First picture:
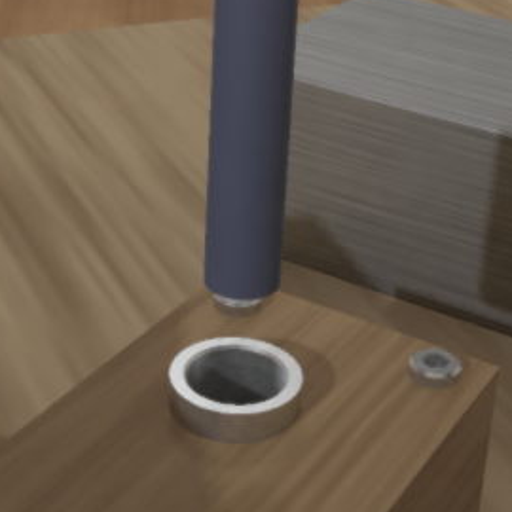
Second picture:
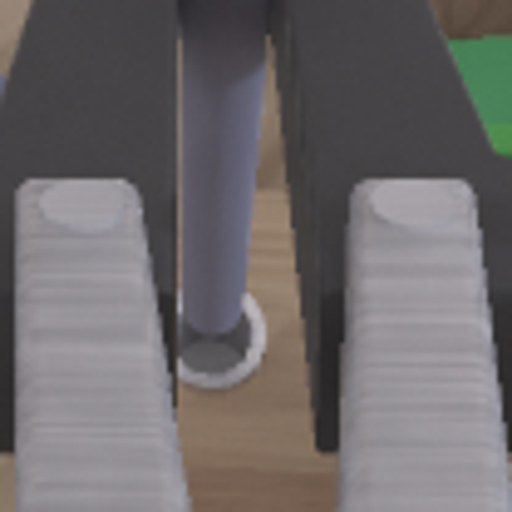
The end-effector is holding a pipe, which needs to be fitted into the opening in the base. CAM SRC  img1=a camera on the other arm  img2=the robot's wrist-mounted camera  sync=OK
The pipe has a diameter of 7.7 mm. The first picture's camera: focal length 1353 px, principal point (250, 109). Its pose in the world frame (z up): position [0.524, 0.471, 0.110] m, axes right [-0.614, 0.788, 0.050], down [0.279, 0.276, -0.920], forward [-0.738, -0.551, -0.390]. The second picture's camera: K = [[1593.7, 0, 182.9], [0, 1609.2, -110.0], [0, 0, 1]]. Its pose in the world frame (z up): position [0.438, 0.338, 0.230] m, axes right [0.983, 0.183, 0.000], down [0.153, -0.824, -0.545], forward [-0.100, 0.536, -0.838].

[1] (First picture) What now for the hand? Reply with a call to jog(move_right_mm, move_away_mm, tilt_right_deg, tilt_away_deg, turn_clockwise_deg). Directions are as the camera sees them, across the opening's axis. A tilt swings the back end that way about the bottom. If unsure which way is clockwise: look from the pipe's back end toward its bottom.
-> jog(-0.1, -0.1, 0, 0, 0)
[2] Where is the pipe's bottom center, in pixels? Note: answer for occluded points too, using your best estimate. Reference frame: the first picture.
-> (242, 280)
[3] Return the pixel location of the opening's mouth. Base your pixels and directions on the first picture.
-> (236, 373)
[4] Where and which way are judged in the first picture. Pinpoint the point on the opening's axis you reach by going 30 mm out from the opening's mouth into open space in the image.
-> (250, 105)
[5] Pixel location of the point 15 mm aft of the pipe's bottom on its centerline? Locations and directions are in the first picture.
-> (249, 143)
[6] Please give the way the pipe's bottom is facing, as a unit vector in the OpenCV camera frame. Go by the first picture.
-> [-0.05, 0.92, 0.39]
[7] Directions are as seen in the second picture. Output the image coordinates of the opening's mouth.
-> (211, 332)
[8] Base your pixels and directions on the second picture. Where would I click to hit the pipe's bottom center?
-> (212, 303)
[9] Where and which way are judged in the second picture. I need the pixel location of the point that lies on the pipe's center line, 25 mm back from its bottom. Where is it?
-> (215, 226)
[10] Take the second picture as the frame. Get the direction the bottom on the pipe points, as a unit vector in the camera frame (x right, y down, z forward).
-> [0.00, 0.54, 0.84]
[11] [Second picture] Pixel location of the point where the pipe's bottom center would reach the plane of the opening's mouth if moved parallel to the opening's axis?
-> (210, 332)
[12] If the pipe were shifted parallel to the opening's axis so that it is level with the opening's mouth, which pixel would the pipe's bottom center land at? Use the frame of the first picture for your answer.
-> (236, 373)
